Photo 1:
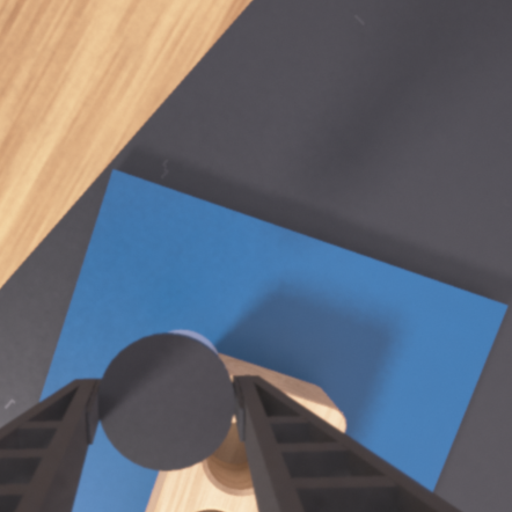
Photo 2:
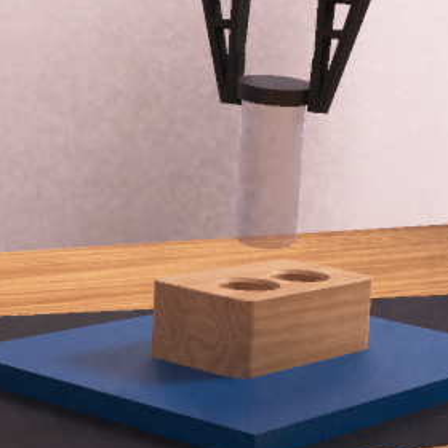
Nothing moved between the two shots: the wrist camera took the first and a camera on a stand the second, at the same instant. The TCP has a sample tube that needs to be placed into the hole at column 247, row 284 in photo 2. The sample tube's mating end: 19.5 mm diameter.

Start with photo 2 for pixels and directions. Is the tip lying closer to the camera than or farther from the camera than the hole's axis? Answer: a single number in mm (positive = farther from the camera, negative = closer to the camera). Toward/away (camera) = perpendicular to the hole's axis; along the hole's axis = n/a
-34

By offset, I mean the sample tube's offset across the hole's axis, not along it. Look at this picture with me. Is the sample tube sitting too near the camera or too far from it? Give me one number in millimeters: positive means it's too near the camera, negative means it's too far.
+34 mm

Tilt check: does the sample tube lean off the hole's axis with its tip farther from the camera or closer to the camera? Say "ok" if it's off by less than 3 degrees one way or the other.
farther
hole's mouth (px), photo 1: (242, 457)
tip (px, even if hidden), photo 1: (181, 369)
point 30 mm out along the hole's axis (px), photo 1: (253, 500)
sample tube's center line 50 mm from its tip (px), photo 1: (166, 402)
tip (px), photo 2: (264, 240)
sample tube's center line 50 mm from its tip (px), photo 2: (275, 85)
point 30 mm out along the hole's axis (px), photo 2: (251, 197)
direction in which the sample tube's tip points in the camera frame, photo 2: [-0.11, 0.95, 0.30]
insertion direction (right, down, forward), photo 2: [-0.08, 0.98, 0.19]
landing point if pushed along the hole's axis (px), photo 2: (260, 305)
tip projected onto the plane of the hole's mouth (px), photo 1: (181, 352)

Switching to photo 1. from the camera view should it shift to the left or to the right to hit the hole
to the right
